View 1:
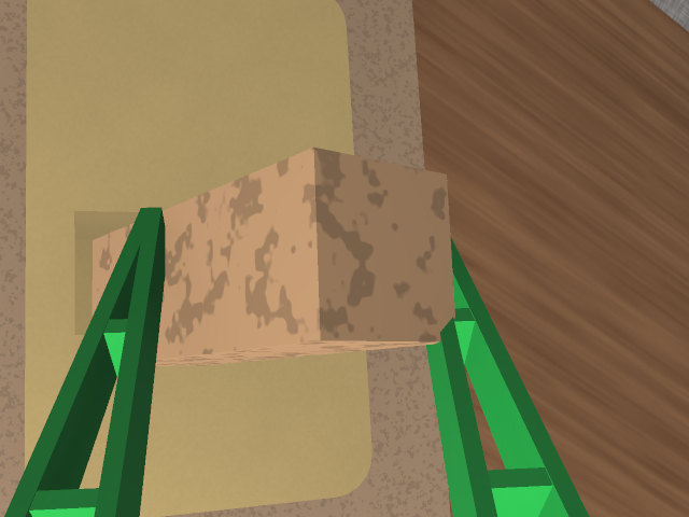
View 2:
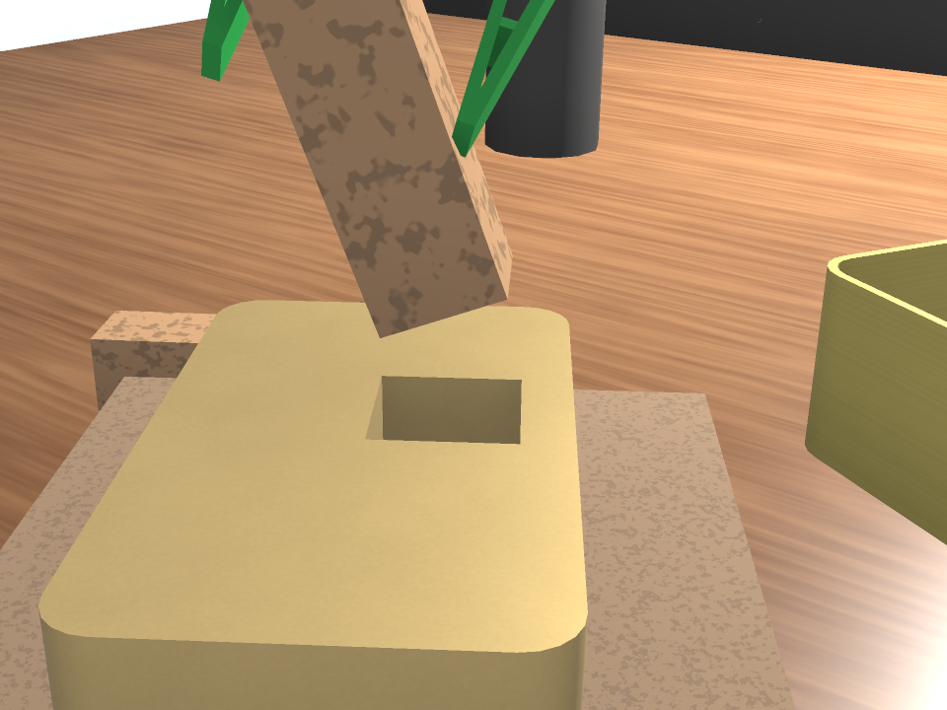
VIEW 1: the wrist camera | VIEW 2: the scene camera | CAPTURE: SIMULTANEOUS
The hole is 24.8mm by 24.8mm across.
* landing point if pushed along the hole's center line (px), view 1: [141, 314]
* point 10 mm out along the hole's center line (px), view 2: [447, 353]
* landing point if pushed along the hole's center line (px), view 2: [448, 386]

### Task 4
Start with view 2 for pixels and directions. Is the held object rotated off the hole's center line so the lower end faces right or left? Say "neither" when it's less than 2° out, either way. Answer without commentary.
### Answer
right

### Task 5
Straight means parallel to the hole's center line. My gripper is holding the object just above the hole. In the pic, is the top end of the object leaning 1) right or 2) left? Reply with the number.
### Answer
2
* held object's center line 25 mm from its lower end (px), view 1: [222, 288]
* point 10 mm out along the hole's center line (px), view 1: [144, 264]
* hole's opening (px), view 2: [447, 408]
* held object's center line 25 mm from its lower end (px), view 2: [396, 157]
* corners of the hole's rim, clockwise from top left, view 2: [381, 375], [521, 379], [520, 444], [364, 439]

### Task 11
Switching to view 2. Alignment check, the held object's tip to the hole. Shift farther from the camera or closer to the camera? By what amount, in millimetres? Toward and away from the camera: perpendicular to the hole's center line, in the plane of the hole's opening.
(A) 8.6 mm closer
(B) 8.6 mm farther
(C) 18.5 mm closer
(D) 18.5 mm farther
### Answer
A

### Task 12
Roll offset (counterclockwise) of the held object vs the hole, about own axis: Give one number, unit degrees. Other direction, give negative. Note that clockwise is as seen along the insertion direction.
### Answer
-1.1
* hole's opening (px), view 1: [139, 271]

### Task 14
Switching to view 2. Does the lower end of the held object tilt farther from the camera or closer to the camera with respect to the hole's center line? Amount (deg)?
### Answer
1.6° closer
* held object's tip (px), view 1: [150, 305]
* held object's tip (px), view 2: [448, 295]
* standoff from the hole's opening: 17.0 mm

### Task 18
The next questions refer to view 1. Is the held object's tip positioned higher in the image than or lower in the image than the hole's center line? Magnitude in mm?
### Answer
8.6 mm lower

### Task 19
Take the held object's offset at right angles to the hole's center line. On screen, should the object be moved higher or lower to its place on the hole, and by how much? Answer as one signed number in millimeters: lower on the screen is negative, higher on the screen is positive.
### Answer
+8.6 mm
